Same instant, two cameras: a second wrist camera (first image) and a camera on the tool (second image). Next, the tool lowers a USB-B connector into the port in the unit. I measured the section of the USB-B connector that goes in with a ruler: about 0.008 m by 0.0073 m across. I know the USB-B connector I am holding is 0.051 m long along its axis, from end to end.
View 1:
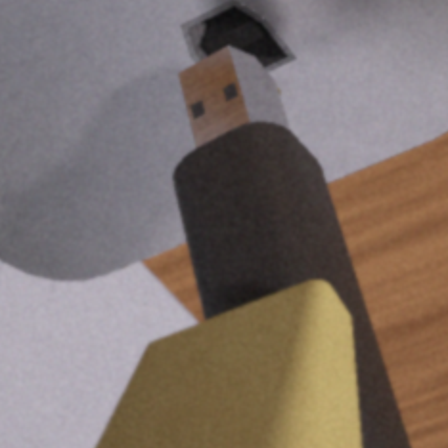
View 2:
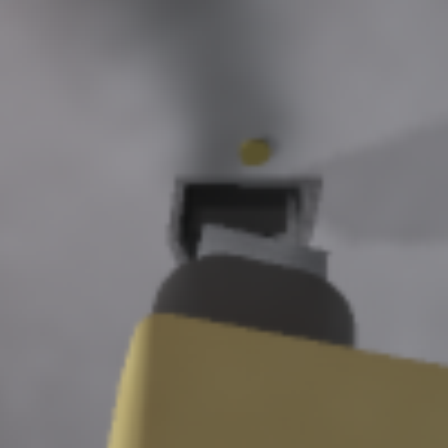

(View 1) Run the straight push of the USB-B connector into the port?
No. Swing the USB-B connector's back end 25° left and 3° towards the camera, pivoting on its tip. Twist it 7° counterclockwise, as seen from its back end. Then slide it straight in.

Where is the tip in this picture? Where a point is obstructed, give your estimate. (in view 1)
(221, 78)

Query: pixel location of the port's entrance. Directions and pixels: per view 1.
(233, 44)

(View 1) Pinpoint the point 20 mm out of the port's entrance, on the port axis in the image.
(188, 172)

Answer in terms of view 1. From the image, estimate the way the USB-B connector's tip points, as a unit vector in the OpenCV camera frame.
[-0.27, -0.73, 0.63]

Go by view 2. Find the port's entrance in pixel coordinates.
(241, 229)

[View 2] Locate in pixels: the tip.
(253, 288)

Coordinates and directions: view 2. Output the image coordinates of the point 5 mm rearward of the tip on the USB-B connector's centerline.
(249, 317)

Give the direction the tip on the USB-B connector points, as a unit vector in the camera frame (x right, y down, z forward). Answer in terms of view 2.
[0.00, -0.26, 0.97]

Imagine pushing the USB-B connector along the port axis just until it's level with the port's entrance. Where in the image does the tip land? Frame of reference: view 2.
(241, 229)

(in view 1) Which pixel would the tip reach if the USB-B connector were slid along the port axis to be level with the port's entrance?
(233, 44)
